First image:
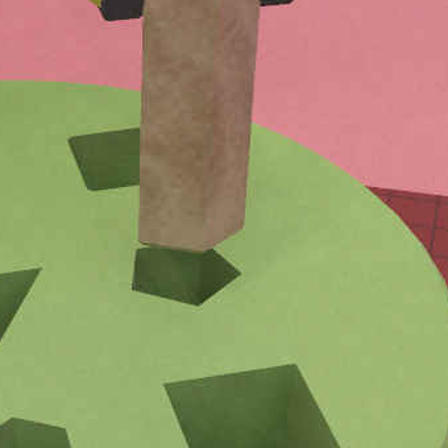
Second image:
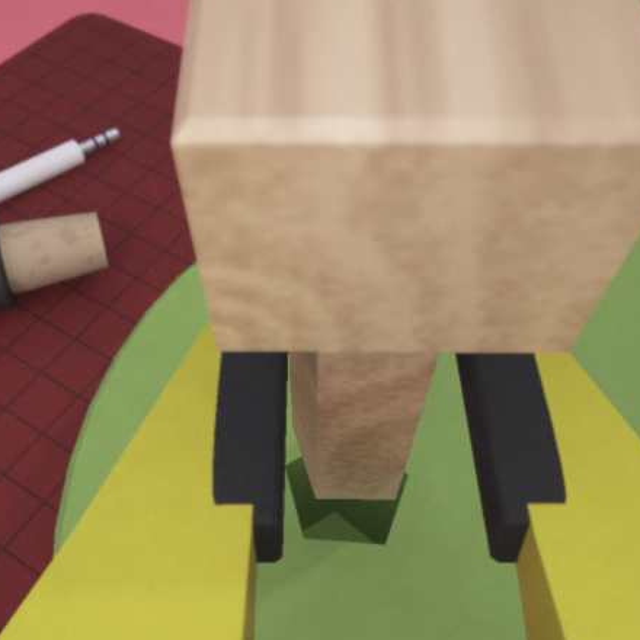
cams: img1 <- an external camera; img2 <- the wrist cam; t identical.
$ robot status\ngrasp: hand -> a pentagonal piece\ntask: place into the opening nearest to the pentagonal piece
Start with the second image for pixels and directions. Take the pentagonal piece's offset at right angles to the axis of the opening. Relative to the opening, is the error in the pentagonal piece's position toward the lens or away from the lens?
Away from the lens
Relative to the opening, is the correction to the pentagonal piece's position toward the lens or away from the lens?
Toward the lens
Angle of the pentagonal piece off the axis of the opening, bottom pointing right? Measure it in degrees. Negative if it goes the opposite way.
0.9
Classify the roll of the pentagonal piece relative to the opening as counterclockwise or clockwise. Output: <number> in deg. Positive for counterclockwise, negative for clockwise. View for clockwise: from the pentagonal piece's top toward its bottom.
3.1
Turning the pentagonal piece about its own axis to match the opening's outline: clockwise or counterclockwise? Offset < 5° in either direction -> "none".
none
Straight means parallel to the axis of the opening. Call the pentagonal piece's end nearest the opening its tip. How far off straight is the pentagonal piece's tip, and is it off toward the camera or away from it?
9.5°, away from the camera
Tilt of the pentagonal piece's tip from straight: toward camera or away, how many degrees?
Away, 9.5°
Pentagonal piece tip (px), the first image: (185, 232)
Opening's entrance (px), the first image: (181, 271)
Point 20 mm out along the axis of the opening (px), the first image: (187, 180)
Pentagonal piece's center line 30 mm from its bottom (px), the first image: (192, 70)
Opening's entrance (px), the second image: (345, 489)
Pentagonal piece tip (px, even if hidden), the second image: (354, 448)
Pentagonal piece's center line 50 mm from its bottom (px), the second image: (373, 294)
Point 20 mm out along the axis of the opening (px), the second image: (356, 429)
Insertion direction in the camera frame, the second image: [-0.04, 0.67, 0.74]
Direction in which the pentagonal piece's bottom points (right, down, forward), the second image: [0.01, 0.54, 0.84]
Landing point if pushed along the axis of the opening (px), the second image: (348, 477)
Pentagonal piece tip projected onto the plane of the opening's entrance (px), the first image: (182, 278)
